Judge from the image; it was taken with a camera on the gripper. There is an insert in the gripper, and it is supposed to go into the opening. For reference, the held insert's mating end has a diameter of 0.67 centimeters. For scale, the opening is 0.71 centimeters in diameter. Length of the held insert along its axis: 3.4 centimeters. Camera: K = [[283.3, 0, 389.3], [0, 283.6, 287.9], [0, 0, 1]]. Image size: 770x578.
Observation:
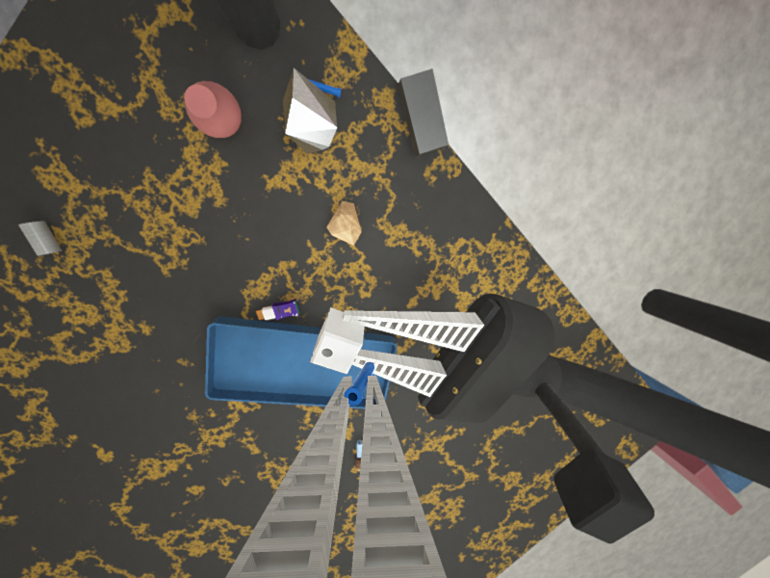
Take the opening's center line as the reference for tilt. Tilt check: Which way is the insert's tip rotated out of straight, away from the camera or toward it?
The tip is rotated 16.8° away from the camera.
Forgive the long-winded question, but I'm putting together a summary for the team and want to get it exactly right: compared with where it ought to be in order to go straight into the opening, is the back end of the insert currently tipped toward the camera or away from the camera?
Toward
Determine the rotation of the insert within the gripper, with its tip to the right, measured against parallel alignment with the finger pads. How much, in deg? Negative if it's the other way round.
10.7
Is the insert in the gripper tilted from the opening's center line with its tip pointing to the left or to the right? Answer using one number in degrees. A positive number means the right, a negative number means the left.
14.3
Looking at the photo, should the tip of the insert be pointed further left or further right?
It should be pointed further left.
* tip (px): (369, 367)
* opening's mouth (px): (327, 352)
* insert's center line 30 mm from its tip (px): (355, 393)
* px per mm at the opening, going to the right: 1.6
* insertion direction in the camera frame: [-0.03, -0.47, 0.88]
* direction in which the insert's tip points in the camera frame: [0.17, -0.16, 0.97]
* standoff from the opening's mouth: 9.6 mm
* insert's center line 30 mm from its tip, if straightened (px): (367, 409)
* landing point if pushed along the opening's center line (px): (370, 356)
